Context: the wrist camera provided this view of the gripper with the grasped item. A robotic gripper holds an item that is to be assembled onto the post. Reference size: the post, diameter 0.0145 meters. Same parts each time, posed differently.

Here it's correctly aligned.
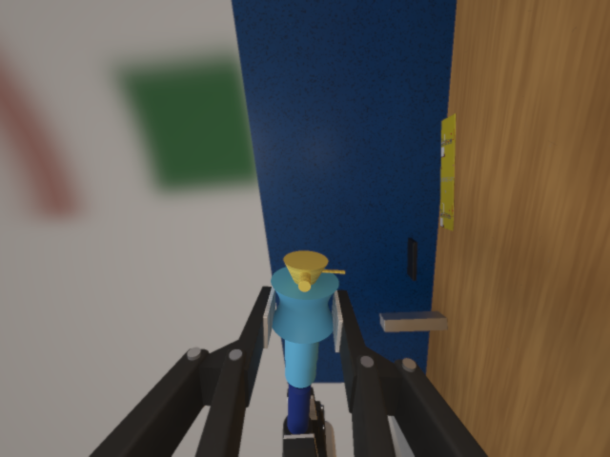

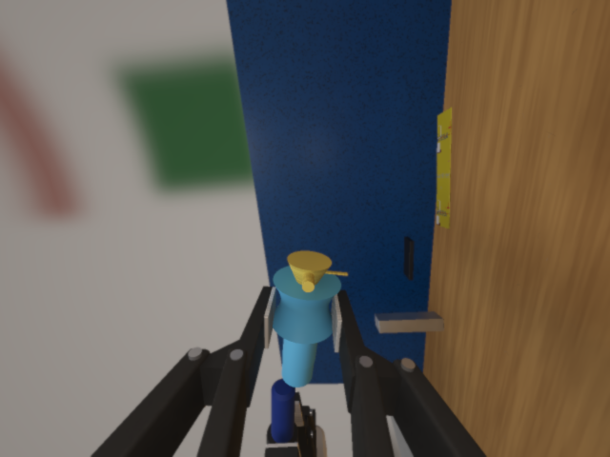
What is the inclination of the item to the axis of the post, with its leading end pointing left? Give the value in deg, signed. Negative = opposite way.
3
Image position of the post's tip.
(283,386)
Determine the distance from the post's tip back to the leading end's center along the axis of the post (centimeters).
0.2 cm

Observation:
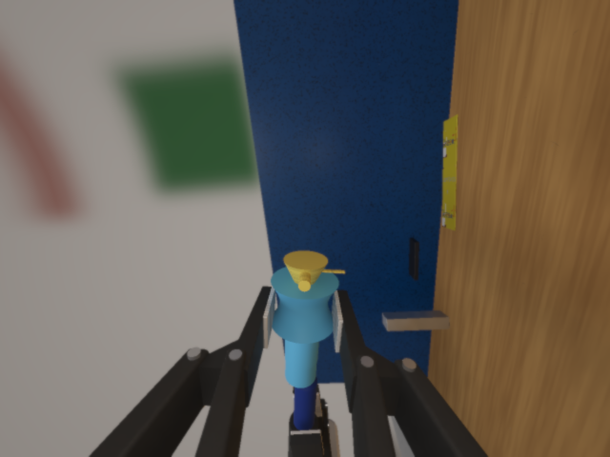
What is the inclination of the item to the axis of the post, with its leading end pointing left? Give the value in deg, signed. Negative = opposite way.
0
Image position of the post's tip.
(306,378)
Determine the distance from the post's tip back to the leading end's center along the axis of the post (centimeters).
0.6 cm

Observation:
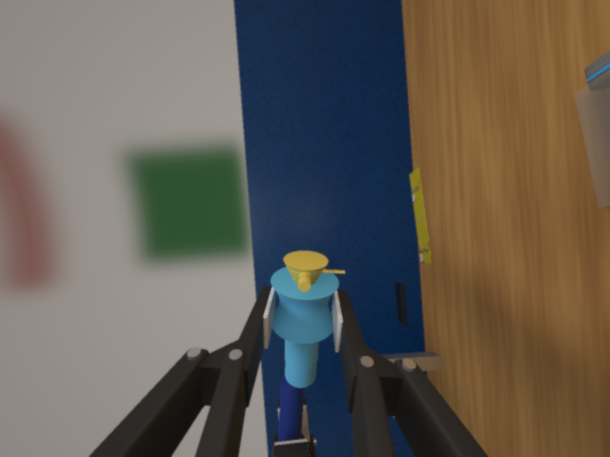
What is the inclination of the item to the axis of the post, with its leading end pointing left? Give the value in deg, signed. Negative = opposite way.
-1
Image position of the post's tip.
(293,377)
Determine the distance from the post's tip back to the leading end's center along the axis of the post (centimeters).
0.3 cm

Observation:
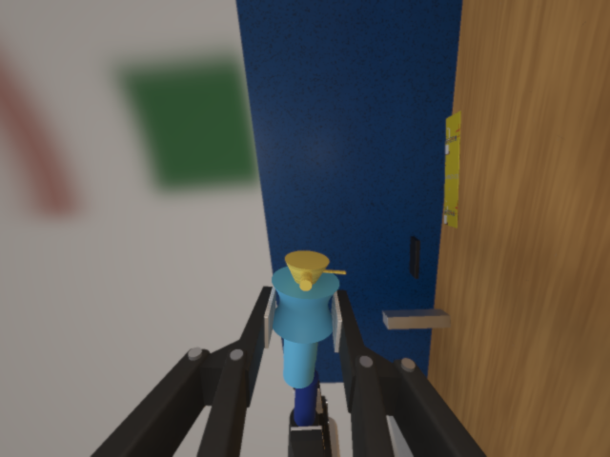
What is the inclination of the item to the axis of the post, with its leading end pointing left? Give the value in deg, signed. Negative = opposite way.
1
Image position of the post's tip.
(307,373)
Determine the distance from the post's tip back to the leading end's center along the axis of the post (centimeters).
0.1 cm

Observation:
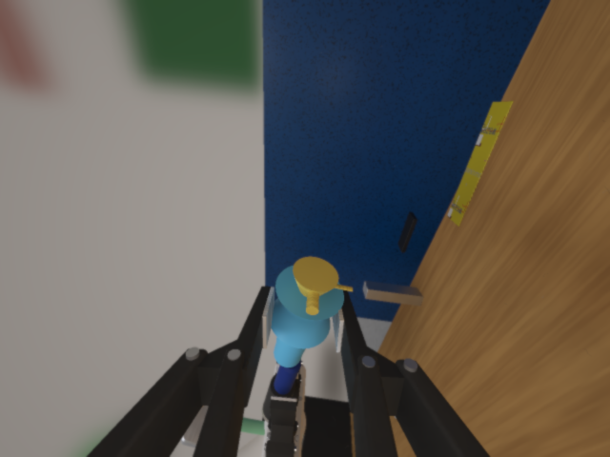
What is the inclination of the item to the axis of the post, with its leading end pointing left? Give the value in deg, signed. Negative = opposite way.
0
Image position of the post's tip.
(291,361)
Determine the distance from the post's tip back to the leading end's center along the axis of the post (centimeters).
1.2 cm

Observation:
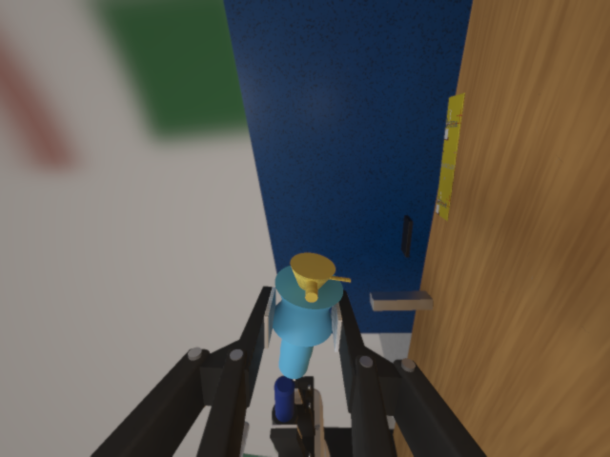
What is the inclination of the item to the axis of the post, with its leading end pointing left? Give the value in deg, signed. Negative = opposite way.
7
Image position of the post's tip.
(284,384)
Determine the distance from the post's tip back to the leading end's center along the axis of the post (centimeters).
2.4 cm

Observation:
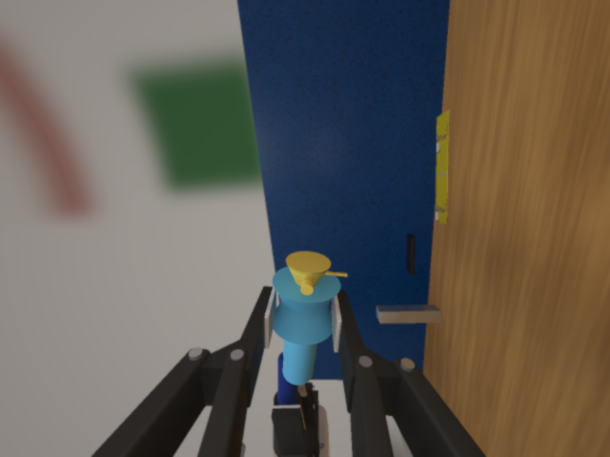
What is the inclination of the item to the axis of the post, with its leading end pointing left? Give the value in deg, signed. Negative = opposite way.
2
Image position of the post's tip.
(288,356)
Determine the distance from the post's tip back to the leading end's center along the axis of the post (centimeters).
0.1 cm
